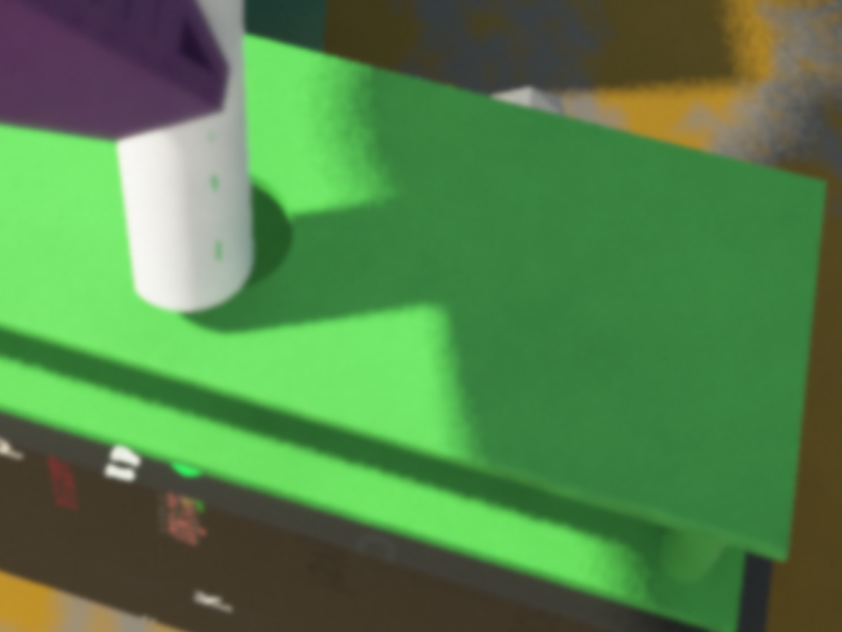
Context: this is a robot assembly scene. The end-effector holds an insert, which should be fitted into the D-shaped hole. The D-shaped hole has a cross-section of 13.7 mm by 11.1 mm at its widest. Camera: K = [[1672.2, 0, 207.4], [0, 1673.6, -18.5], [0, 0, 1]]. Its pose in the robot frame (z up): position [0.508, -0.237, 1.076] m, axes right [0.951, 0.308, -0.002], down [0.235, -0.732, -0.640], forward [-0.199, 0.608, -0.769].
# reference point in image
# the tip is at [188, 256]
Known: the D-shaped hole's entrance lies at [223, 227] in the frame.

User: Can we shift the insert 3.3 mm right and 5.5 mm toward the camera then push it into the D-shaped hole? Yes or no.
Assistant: No. That move goes the wrong way. Tilt the insert's upper end 2 degrees right and 6 degrees toward the camera, pivoting on its tip. Shift the insert 3.3 mm right and 5.5 mm away from the camera. Then slide it straight in.

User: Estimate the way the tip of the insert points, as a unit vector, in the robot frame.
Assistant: [0.07, -0.09, -0.99]

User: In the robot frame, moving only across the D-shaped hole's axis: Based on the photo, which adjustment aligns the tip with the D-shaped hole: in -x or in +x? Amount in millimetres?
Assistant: +x, 1.4 mm

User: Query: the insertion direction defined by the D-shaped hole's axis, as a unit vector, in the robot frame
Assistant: [0.00, 0.00, -1.00]

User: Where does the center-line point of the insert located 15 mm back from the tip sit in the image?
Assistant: [179, 151]

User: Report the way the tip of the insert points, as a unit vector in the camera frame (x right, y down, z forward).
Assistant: [0.04, 0.72, 0.69]

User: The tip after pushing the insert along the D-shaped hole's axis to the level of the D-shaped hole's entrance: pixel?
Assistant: [189, 278]

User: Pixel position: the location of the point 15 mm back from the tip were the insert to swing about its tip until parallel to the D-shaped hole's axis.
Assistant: [186, 167]

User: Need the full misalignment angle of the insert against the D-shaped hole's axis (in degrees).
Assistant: 7 degrees
